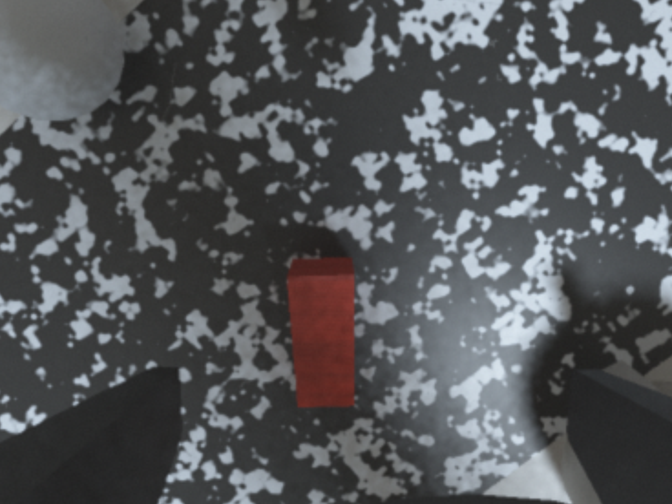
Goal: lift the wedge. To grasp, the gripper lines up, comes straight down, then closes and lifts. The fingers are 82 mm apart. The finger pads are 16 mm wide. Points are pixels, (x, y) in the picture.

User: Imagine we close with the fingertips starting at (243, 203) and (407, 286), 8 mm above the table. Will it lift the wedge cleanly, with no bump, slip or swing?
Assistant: No
